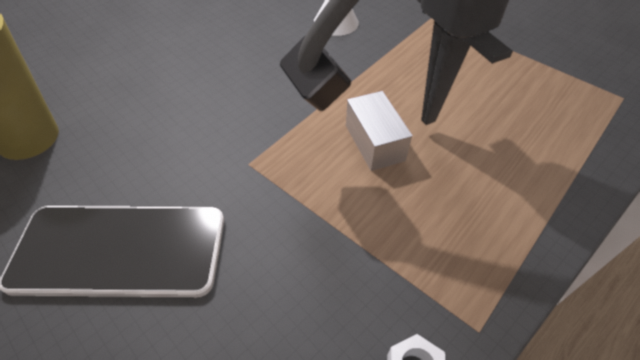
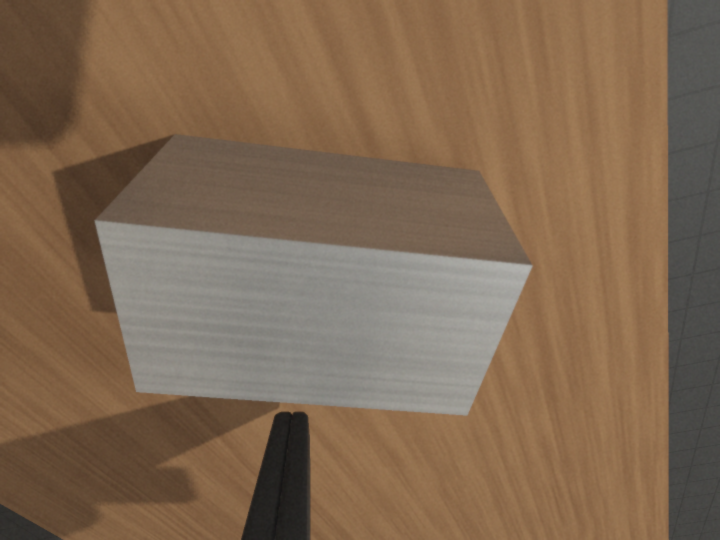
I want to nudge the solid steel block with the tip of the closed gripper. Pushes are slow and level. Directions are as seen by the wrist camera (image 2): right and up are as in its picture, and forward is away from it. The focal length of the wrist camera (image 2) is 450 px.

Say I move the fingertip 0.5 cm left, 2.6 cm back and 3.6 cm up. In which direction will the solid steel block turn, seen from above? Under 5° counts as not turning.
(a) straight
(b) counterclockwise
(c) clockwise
c

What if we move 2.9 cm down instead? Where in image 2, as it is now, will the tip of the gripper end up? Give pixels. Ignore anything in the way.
(293, 539)

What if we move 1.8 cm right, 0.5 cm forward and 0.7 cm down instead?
(364, 444)
